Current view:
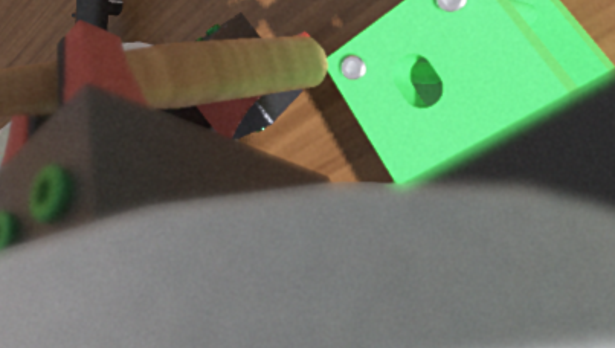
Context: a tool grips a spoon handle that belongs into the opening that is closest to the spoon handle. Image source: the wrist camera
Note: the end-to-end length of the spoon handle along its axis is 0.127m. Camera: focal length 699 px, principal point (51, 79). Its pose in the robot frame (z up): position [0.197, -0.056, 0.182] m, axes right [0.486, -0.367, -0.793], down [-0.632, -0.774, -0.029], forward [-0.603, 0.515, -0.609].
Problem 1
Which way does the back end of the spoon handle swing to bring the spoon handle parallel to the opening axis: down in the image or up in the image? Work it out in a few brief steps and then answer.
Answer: Leading end at (316, 60)
50 mm back along its center line: (145, 78)
If it were straight, that would be at (127, 45)
The difference has a component of 31.6 px down in the image
At about 6.83 px/mm, that's 31.6 / 6.83 = 4.6 mm
Its back end leans asin(4.6 / 50) = 5° that way, so its leading end points up in the image
Final answer: up
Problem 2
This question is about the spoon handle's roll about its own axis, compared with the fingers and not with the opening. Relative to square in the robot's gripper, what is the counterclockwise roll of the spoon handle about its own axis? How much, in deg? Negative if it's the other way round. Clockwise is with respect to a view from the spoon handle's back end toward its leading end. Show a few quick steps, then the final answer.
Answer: Across its leading end, its midline runs from (312, 45) to (321, 75)
Square in the fingers, that would run from (308, 47) to (325, 73)
So it's rolled about 18° clockwise
Final answer: -18
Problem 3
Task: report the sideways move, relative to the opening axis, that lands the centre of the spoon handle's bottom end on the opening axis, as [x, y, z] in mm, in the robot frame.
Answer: [6.1, -9.4, 0.0]
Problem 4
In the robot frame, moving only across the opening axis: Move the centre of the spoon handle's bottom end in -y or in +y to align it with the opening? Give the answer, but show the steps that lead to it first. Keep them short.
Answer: Move down in the image ≈ 2.6 mm, along [-0.69, -0.72, 0.00]
Move away from the camera ≈ -10.9 mm, along [-0.72, 0.69, 0.00]
y: 2.6 × -0.72 + -10.9 × 0.69 = -9.4 mm
Final answer: -y
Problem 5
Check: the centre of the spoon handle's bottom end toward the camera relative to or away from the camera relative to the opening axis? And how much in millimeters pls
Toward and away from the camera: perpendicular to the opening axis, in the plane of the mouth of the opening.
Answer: away, 10.9 mm
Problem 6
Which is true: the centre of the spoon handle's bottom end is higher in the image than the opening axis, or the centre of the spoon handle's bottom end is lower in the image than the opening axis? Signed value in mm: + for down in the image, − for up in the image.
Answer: -2.6
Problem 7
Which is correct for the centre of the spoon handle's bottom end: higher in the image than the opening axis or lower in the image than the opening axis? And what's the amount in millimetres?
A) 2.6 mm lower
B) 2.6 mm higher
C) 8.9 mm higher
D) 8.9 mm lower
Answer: B
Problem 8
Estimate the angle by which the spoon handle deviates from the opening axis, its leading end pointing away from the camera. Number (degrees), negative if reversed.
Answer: 5
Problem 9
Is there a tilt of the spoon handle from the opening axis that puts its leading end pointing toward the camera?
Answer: no
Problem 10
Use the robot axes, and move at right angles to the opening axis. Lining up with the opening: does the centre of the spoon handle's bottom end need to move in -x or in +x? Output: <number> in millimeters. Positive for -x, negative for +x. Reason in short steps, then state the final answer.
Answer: Move down in the image ≈ 2.6 mm, along [-0.69, -0.72, 0.00]
Move away from the camera ≈ -10.9 mm, along [-0.72, 0.69, 0.00]
x: 2.6 × -0.69 + -10.9 × -0.72 = 6.1 mm
Final answer: -6.1
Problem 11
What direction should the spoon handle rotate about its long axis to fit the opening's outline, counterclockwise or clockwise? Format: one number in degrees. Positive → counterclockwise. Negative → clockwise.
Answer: 18
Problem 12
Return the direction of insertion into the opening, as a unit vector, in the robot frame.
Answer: [0.00, 0.00, -1.00]
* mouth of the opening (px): (417, 81)
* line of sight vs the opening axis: 25°
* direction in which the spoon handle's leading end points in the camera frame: [0.75, -0.07, 0.66]
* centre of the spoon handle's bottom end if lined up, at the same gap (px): (370, 78)
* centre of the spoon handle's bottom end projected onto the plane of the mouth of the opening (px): (364, 64)
